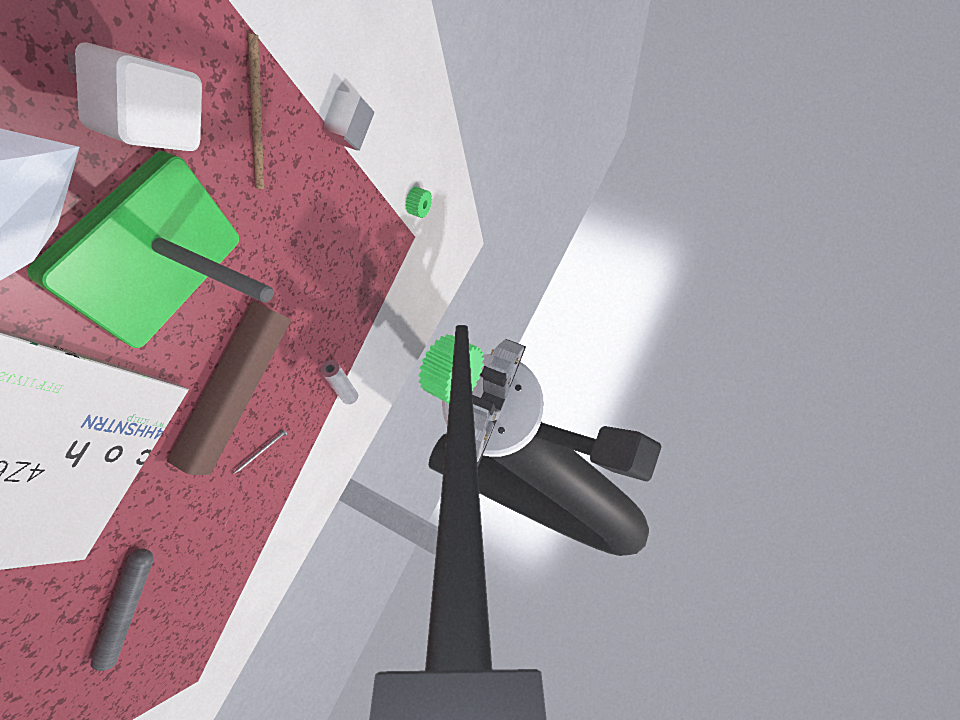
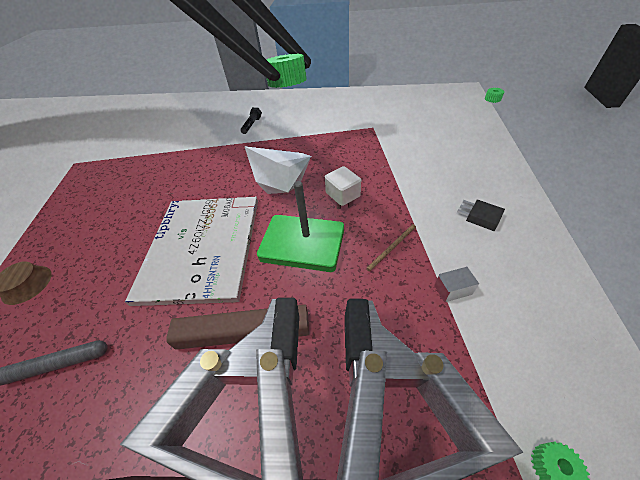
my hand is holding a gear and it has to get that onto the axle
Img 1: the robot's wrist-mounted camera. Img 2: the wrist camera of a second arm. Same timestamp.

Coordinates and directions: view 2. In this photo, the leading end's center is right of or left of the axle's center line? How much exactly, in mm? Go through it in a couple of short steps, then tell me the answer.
Leading end at x=287, y=82, axle at x=297, y=183
Gap along the axis ≈ 76.9 mm
Pushed straight on, it lands at x=302, y=185
Its miss has a component of 4.2 px right
Scale that way ≈ 1.28 px/mm
Offset = 4.2 / 1.28 = 3.3 mm
Answer: 3.3 mm right
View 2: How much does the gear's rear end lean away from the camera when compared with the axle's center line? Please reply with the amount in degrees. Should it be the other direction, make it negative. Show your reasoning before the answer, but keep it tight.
If it were straight, the gear would be seen about 68° from end-on
It's seen about 79° from end-on
Its rear end leans 79 - 68 = 11° away from the camera, so its leading end points towards the camera
Answer: +11
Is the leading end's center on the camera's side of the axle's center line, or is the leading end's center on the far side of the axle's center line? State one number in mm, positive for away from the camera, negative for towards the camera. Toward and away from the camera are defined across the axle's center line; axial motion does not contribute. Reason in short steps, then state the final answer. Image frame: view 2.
View 2: leading end at x=287, y=82, axle at x=297, y=183
View 1: leading end at x=438, y=363, axle at x=268, y=295
Let g be the gap along the axis, d the offset away from view 2's camera, and s the offset to the right in view 2
s ≈ 3.3 mm
In view 2 it looks 57.7 mm out along the axis: 0.78 g + 0.63 d - 0.01 s = 57.7
In view 1 it looks 61.2 mm out along the axis: 0.77 g - 0.64 d - 0.01 s = 61.2
Solving: g = 76.7 mm, d = -3.4 mm
Answer: -3.4
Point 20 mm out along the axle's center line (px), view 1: x=307, y=313
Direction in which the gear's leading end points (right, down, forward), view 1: [-0.81, -0.38, 0.44]
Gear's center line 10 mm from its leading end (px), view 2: x=283, y=62
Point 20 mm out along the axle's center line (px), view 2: x=294, y=161
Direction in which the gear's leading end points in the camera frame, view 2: [0.13, 0.76, 0.64]
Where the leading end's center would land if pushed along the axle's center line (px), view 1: x=277, y=290
